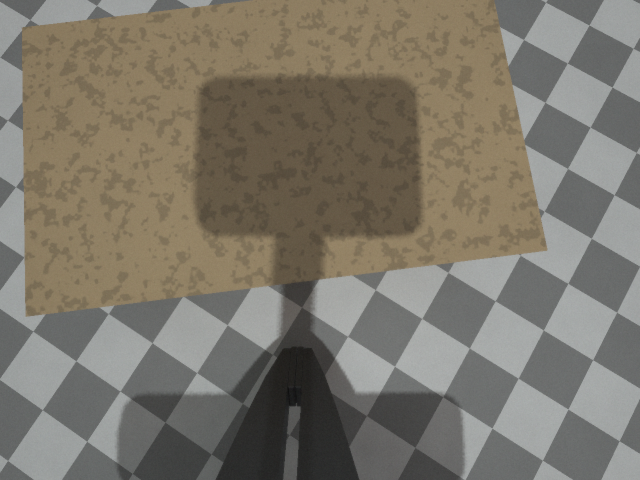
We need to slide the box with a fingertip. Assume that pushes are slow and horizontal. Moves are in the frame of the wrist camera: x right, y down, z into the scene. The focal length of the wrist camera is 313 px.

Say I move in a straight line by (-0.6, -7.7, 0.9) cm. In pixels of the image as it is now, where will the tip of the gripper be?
(285, 176)

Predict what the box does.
It slides along with almost no turn.
